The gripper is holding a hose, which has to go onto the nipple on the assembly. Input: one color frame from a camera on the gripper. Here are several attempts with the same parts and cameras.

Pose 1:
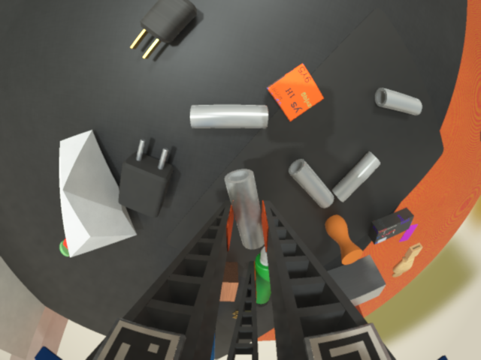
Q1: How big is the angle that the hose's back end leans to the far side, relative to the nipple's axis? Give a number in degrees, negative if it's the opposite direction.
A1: 3

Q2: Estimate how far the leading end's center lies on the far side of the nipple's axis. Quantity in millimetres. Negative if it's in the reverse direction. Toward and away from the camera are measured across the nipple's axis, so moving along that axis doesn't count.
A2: -2.0

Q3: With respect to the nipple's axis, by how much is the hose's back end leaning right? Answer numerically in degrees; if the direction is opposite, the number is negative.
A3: -12

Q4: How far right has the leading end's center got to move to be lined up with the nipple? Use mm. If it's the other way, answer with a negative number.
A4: 11.0

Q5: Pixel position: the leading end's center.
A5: (254, 240)

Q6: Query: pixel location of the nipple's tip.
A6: (268, 249)

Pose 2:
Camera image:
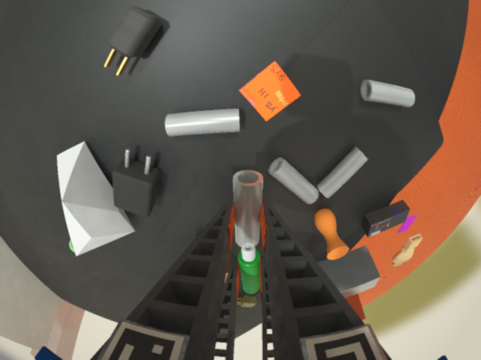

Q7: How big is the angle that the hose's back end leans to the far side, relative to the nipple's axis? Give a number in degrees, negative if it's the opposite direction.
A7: 5

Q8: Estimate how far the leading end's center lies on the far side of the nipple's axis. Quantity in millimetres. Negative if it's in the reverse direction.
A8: -4.3

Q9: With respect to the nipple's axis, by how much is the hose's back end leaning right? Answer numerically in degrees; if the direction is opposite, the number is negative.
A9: 4

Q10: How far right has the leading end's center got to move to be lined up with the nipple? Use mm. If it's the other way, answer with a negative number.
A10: 0.3

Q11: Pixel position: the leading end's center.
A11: (247, 239)

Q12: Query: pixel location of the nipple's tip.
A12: (248, 247)

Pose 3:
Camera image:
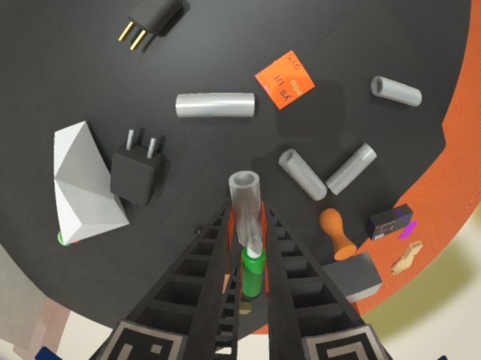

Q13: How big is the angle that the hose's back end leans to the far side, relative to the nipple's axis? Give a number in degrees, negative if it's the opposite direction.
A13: -1

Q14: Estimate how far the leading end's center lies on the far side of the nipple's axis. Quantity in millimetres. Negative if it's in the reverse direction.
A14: -0.4

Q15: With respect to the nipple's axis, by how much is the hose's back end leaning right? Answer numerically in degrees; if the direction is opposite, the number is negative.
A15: -5

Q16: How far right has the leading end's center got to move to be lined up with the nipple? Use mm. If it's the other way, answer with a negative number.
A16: 3.5

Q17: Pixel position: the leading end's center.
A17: (250, 238)

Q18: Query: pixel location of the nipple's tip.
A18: (255, 241)
